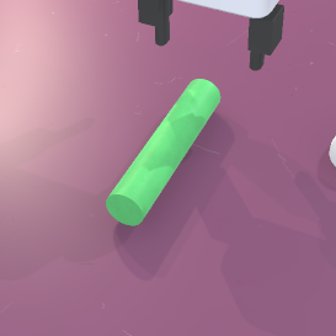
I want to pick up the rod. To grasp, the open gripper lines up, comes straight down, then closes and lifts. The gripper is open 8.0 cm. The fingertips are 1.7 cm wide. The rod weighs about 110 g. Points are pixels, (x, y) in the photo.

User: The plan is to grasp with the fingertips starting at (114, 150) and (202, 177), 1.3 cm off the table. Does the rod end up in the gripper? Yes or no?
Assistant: Yes
